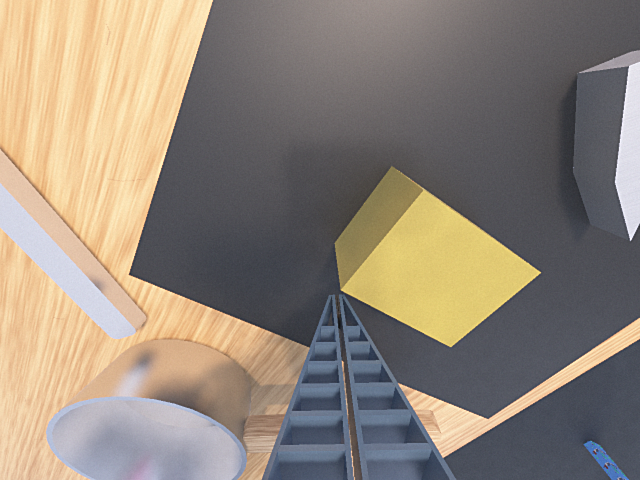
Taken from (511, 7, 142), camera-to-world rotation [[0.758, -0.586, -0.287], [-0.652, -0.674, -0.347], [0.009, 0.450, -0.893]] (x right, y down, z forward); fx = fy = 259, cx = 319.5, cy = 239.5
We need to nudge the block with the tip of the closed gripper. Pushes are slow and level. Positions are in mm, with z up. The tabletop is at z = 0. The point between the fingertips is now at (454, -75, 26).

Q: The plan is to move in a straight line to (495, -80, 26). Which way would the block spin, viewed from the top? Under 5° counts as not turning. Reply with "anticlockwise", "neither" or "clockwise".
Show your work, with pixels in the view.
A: The push goes from (336, 302) to (402, 269).
In the view, it goes mostly right.
The center of mass is at (420, 255).
The push's line passes through the center of mass.
Pushing right, through the center of mass, slides it with almost no turn.
Answer: neither

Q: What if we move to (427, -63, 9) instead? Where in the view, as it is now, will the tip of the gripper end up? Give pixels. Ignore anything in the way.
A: (291, 295)

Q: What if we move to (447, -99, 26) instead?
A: (351, 331)

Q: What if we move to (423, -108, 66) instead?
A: (335, 423)

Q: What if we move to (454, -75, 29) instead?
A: (336, 306)

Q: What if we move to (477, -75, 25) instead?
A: (368, 280)
